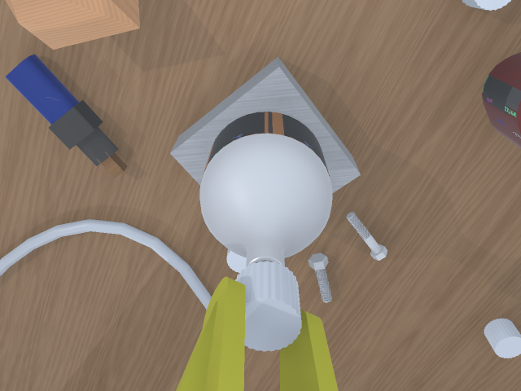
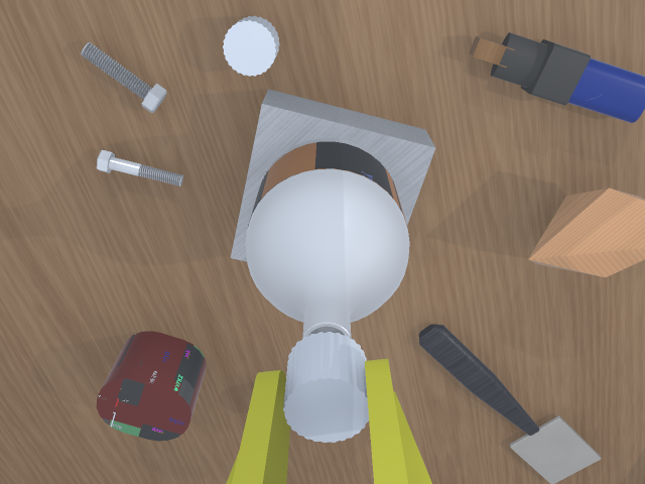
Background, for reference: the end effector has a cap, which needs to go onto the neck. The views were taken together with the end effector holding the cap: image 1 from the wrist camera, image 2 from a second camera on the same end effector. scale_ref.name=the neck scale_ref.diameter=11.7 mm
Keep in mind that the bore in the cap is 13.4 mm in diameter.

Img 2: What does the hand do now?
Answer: It's lined up and straight, so slide it straight on.
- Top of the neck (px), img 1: (265, 273)
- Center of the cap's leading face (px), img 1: (266, 287)
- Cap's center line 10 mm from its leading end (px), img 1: (266, 312)
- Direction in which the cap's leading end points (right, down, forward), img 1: [0.02, -0.46, 0.89]
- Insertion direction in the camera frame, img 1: [0.02, -0.46, 0.89]
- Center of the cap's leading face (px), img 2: (327, 363)
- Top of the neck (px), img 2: (326, 342)
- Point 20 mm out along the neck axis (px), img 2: (326, 403)
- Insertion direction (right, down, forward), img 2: [0.02, -0.47, 0.88]
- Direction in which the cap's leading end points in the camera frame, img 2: [0.01, -0.47, 0.88]
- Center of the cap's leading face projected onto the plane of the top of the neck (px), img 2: (327, 344)
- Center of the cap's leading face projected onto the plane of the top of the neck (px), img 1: (266, 272)

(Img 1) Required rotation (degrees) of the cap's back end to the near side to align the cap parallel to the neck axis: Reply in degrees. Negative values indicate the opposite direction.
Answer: 0

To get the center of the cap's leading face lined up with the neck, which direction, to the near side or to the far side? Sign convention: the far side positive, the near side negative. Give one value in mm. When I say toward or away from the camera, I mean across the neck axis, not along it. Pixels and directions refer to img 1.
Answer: +0.4
